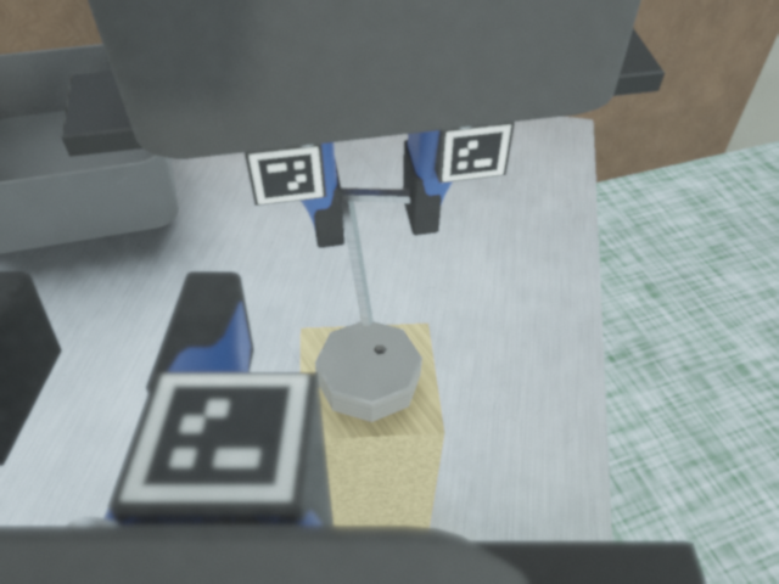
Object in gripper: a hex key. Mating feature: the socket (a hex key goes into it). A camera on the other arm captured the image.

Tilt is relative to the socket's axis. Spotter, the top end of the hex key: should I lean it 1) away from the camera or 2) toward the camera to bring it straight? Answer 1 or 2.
2
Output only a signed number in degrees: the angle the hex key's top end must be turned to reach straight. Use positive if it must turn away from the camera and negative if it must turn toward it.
-3
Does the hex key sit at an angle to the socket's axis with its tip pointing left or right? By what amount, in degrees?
Right, 7 degrees
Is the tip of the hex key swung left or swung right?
It's swung right.
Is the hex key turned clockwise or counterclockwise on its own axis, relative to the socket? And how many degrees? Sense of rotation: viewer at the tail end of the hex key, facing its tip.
Unclear from this view: probably between 33 degrees clockwise and 2 degrees clockwise. I'd look again from closer, or from another side.
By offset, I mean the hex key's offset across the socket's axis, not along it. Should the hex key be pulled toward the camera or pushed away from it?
pushed
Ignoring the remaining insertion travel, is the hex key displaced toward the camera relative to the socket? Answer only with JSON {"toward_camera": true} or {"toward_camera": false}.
{"toward_camera": true}
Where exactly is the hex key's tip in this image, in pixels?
(367, 321)
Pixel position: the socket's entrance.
(380, 349)
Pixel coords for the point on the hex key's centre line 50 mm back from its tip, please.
(346, 197)
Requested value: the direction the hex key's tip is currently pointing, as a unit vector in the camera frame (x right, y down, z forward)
[0.08, 0.72, 0.69]
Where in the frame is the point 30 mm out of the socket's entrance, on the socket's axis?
(382, 290)
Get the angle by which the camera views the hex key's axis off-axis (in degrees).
44 degrees
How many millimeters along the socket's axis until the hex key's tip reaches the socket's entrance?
21.3 mm
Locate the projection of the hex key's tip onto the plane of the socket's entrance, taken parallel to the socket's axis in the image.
(366, 362)
